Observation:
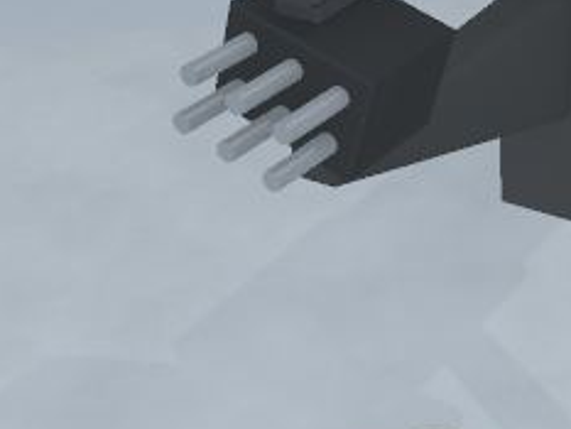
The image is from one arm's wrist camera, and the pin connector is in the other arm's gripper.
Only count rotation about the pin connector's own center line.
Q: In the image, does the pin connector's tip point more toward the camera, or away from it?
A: toward
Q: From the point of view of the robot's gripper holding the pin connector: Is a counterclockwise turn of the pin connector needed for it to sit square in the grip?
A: no
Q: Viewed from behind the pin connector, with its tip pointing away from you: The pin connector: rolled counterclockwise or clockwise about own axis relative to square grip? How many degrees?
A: 17° counterclockwise
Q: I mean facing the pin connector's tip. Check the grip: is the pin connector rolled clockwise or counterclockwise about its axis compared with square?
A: clockwise
